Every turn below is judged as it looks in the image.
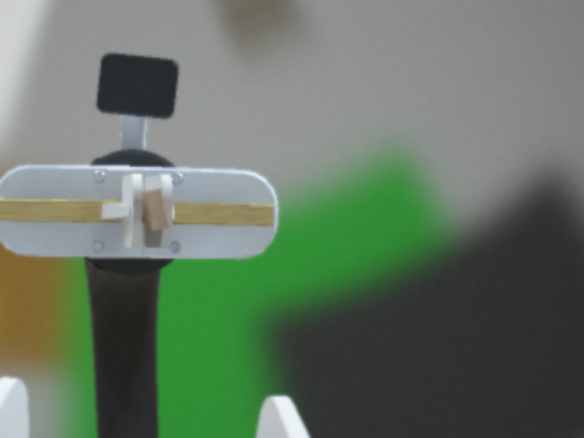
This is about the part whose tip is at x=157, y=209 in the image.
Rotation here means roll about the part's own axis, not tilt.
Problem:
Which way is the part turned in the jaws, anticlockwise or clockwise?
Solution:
Anticlockwise
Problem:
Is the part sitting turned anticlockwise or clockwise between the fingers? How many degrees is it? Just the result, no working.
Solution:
13° anticlockwise
